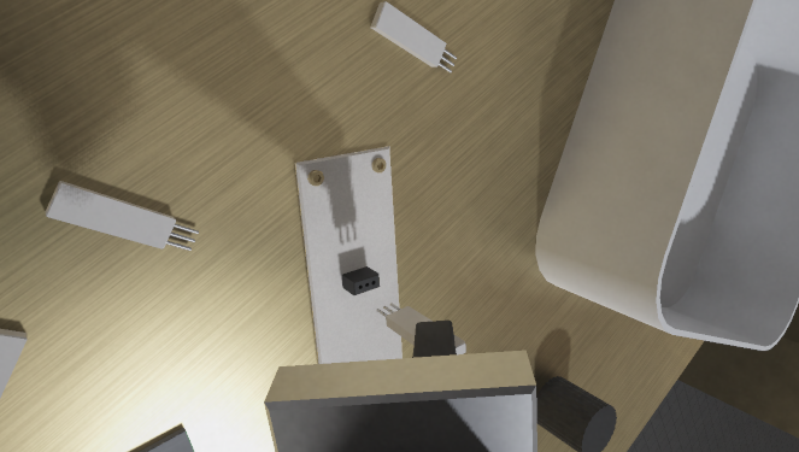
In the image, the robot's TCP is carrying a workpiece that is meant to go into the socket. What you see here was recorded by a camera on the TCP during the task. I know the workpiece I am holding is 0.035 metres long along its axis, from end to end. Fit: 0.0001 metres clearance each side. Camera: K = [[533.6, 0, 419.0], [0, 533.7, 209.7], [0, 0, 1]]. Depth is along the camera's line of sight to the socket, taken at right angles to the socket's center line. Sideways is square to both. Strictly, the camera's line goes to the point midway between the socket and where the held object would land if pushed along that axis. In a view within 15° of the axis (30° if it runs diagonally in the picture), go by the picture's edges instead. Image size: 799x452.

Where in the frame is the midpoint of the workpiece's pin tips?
[384, 307]
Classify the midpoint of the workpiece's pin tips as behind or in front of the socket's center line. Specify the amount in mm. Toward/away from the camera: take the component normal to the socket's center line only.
behind, 3.3 mm
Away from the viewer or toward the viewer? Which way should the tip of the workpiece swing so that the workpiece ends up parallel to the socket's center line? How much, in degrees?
0°
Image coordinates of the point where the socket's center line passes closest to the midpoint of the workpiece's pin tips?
[383, 295]
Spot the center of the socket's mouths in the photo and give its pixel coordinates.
[367, 284]
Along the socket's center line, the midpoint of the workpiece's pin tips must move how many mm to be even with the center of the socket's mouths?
9.8 mm
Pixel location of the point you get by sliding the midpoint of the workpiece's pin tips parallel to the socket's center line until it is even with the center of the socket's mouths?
[368, 296]
